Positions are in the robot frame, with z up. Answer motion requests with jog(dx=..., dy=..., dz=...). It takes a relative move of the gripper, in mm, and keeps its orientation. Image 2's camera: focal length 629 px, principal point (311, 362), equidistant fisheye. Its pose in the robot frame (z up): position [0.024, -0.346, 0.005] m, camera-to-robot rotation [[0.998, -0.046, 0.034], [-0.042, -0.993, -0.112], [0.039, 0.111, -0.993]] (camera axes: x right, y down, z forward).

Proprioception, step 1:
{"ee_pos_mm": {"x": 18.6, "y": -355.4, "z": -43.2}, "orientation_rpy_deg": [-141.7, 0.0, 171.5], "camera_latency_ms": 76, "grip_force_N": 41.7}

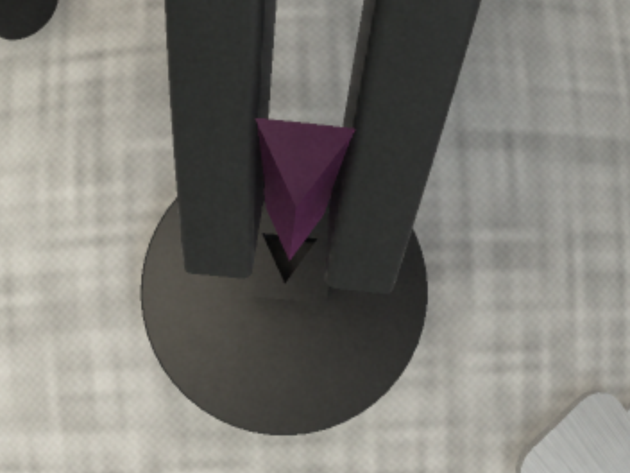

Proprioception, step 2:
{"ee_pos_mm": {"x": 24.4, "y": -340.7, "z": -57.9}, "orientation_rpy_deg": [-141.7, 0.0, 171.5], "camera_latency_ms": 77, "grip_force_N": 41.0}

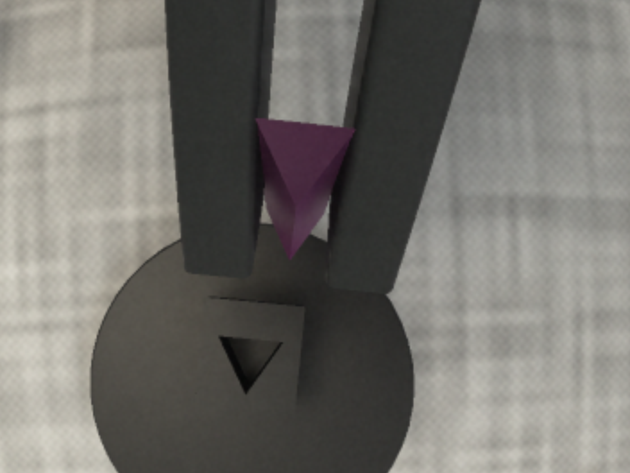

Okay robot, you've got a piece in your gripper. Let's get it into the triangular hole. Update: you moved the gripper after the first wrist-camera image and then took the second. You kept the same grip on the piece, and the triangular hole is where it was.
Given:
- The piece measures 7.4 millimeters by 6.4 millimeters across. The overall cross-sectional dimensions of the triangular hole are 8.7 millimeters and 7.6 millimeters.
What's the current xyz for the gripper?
{"x": 24.4, "y": -340.7, "z": -57.9}
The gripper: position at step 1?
{"x": 18.6, "y": -355.4, "z": -43.2}
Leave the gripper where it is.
jog(dx=0.0, dy=0.0, dz=0.0)
